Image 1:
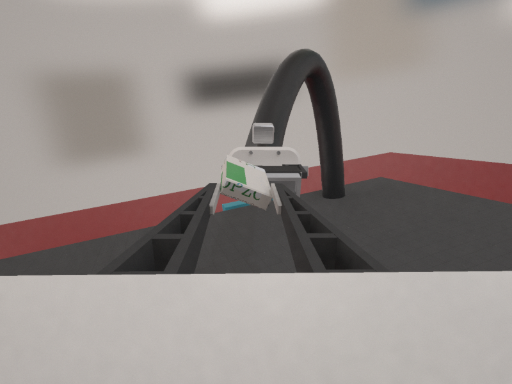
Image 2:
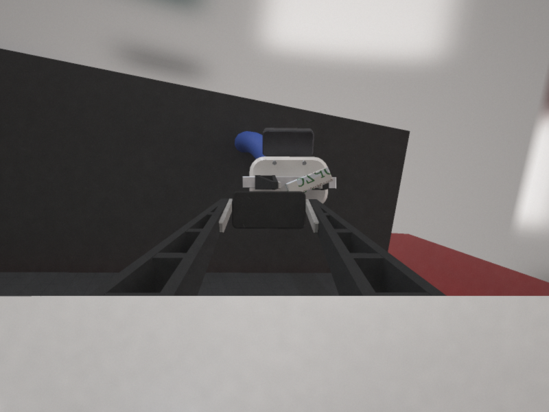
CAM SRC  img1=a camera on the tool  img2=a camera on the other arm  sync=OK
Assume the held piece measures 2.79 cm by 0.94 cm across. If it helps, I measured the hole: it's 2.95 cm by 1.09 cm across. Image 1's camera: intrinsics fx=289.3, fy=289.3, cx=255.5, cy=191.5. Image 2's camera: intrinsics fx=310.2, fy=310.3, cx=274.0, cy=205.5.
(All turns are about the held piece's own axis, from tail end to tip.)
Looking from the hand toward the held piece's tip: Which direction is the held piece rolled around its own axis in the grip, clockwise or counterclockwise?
Clockwise
